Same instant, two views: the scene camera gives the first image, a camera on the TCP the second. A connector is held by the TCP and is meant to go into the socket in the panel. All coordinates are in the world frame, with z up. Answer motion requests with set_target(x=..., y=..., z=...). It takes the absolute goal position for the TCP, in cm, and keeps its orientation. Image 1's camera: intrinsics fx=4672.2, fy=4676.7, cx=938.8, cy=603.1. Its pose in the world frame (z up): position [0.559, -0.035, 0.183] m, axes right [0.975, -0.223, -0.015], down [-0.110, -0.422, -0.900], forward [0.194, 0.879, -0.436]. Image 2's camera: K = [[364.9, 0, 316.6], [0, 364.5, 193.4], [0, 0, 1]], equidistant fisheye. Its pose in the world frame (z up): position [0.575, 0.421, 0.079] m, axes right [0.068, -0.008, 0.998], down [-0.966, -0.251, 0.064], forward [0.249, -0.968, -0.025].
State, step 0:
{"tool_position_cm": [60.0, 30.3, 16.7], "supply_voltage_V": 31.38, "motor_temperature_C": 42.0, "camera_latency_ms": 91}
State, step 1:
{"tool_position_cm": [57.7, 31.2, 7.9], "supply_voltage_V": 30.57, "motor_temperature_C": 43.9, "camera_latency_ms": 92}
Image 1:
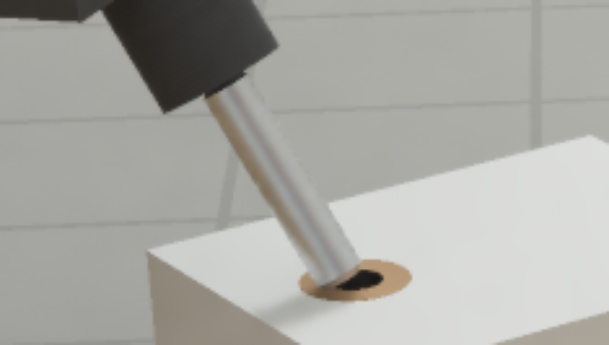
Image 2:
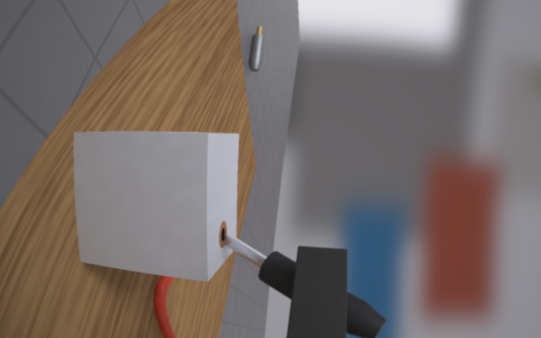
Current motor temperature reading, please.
43.9 C
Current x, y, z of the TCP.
[57.7, 31.2, 7.9]
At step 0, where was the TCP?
[60.0, 30.3, 16.7]
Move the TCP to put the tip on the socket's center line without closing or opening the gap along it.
set_target(x=57.8, y=31.4, z=7.9)
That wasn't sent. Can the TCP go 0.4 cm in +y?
set_target(x=57.7, y=31.6, z=7.9)
